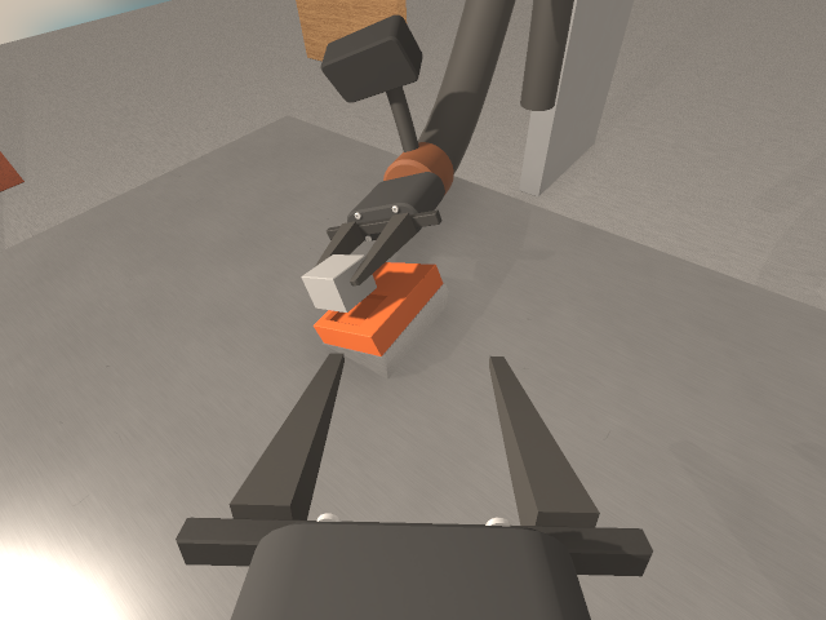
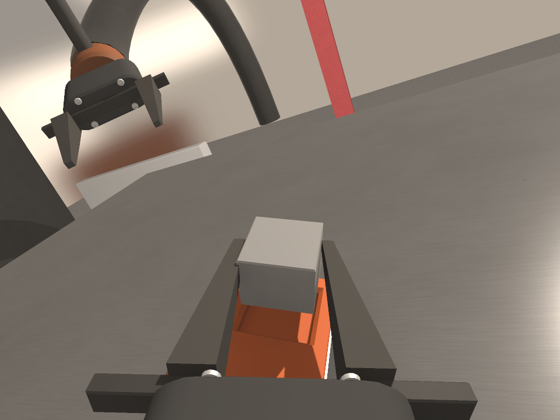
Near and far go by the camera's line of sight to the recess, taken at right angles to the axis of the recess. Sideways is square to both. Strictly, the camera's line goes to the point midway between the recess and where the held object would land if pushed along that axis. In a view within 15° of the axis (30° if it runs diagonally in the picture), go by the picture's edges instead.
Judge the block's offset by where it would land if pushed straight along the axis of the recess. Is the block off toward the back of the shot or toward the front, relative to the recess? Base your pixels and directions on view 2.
Toward the back

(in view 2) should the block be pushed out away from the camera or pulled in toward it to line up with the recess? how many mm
pulled in toward the camera, 5 mm

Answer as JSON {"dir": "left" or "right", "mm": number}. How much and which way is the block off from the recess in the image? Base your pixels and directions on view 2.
{"dir": "right", "mm": 1}

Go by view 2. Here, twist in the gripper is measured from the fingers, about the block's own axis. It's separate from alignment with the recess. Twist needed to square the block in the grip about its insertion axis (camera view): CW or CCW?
CCW

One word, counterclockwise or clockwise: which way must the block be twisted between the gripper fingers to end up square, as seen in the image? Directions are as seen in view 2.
counterclockwise

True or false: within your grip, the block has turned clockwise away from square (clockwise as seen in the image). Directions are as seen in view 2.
True

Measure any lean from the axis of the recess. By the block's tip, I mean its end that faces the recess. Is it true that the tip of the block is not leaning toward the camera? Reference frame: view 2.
Yes

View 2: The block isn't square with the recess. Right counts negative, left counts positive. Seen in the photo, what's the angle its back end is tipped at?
1.9°

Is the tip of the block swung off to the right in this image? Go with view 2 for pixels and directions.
Yes.

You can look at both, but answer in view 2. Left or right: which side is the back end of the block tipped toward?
Left
